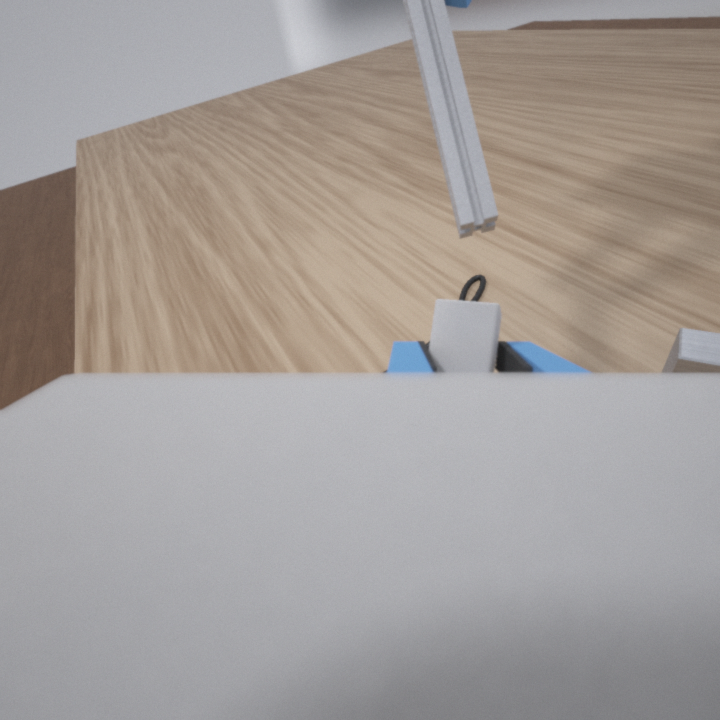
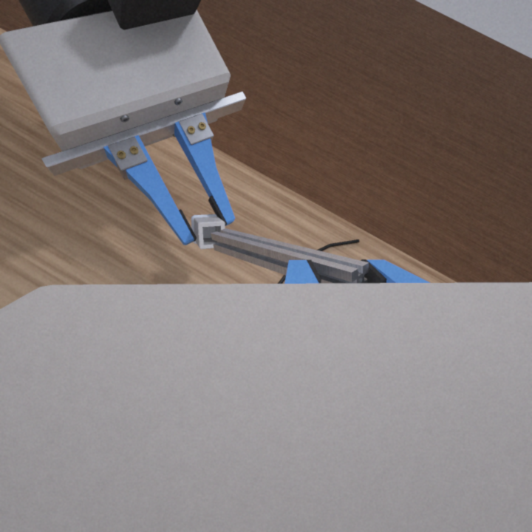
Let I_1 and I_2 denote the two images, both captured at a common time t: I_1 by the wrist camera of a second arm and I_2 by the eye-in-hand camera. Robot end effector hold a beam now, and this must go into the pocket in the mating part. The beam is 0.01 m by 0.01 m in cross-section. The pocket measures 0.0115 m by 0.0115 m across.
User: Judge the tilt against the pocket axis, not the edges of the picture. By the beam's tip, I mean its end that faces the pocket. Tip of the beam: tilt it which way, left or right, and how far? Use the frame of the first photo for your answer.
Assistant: 20° to the left

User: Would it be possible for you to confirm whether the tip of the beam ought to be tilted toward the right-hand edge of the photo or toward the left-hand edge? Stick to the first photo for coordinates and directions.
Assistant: It ought to be tilted toward the left-hand edge.

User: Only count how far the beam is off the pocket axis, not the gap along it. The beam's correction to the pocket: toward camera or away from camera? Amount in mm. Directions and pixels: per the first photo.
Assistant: Away from camera, 2 mm.

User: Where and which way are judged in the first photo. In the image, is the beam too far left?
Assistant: Yes

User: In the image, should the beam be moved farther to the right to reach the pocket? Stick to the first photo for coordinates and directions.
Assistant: Yes

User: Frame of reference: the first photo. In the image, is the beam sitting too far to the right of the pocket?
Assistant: No

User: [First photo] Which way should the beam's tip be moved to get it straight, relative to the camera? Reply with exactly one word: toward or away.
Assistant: away

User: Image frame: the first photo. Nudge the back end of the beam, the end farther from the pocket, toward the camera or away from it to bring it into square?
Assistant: Toward the camera
